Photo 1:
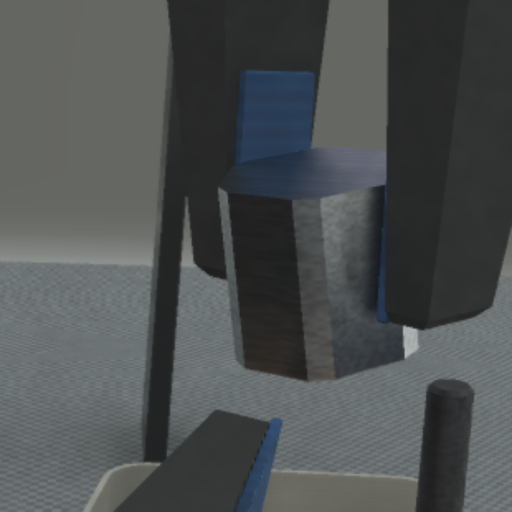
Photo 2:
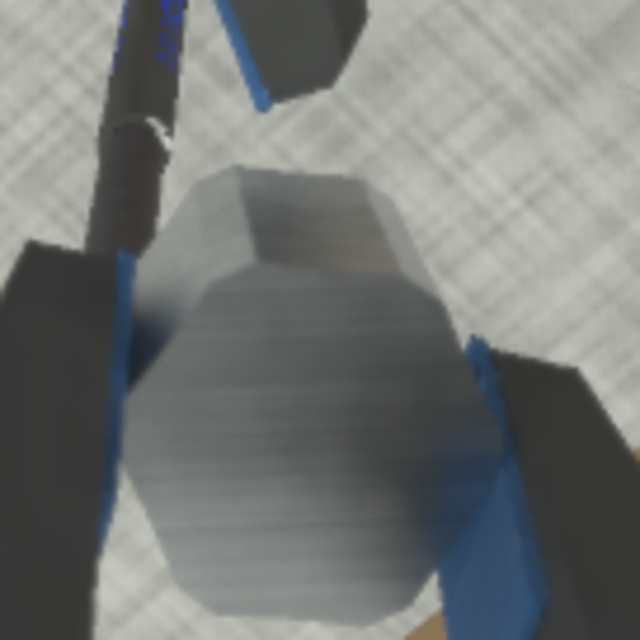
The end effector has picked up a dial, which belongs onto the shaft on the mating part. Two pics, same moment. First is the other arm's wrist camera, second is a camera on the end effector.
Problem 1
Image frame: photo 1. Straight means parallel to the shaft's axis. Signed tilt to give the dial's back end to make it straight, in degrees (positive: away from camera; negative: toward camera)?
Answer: +8°
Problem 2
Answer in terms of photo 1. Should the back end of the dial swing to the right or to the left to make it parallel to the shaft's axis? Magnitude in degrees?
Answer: right, 9°
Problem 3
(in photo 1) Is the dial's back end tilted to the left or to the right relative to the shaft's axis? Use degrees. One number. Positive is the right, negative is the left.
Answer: -9
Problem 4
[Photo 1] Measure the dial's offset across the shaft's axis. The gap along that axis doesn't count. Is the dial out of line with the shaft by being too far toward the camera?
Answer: Yes
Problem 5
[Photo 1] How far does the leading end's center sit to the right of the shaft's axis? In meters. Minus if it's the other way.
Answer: -0.0152
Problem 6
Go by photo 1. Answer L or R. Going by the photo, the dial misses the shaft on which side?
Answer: L
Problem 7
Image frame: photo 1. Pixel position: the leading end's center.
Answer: [330, 341]
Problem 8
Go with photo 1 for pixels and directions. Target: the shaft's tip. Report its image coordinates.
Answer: [451, 384]
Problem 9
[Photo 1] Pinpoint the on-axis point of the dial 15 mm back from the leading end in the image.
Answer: [321, 224]
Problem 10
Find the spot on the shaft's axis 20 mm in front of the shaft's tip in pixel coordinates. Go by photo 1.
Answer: [466, 226]
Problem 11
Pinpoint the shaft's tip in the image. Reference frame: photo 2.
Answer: [100, 379]
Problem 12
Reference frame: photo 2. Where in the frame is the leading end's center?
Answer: [279, 319]
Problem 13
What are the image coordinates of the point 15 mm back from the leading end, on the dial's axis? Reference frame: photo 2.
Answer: [300, 402]
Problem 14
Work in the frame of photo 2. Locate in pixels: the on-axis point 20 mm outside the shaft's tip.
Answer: [74, 552]
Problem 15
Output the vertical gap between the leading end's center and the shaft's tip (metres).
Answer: 0.0048 m
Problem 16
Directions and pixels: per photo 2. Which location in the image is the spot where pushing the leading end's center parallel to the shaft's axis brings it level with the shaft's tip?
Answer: [278, 285]
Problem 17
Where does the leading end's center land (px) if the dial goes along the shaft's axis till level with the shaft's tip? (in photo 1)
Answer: [327, 379]
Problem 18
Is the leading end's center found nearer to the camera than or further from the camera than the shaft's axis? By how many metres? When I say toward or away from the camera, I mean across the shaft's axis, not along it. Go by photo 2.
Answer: nearer, 0.0087 m
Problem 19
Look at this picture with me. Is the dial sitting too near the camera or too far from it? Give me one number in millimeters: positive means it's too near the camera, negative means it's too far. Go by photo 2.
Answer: +8.7 mm
